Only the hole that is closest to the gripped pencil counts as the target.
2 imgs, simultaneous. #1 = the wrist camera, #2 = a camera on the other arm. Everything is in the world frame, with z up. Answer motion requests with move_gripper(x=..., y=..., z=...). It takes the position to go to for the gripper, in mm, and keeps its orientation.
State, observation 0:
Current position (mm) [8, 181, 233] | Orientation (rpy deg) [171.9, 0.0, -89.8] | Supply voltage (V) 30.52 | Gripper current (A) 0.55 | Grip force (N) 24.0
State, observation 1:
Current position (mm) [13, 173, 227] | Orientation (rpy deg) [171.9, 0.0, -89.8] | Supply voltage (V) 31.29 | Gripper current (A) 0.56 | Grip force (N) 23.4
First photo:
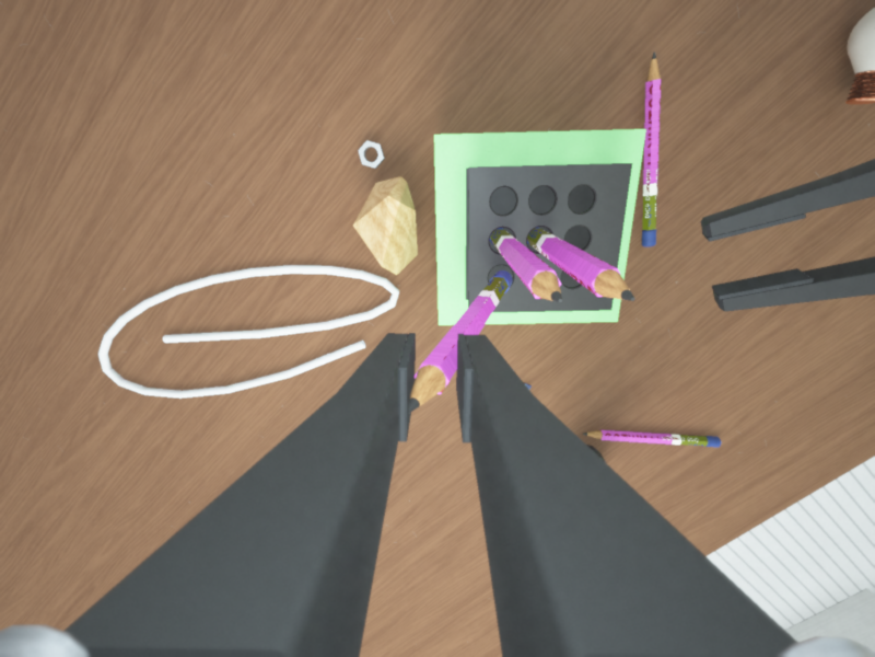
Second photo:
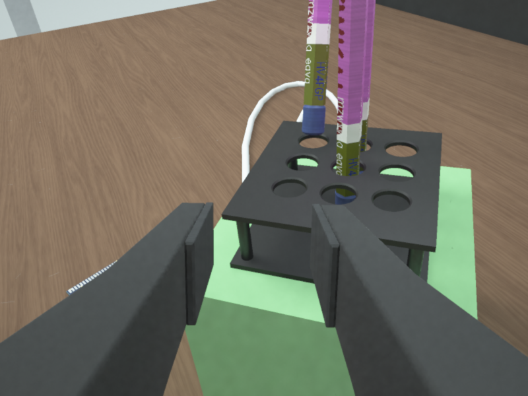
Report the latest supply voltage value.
31.29 V
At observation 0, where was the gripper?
[8, 181, 233]
